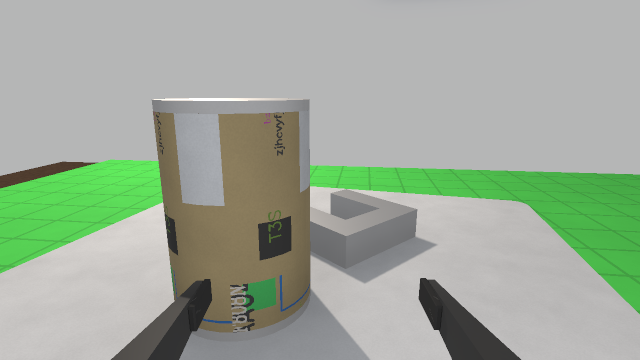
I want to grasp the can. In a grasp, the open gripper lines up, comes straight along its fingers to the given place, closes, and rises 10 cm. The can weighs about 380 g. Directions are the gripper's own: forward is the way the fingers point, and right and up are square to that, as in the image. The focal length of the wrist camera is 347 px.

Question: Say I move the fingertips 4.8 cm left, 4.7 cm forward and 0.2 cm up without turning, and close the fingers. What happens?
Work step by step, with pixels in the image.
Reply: Open fingertips: [132, 227] and [280, 227]
Their height above the table: 5.5 cm
Way in: clear.
The fingers overlap it by 0.5 cm from their tips.
They only catch its edge, so the first finger pushes it aside.
Answer: A finger catches its edge, and pushes it aside.
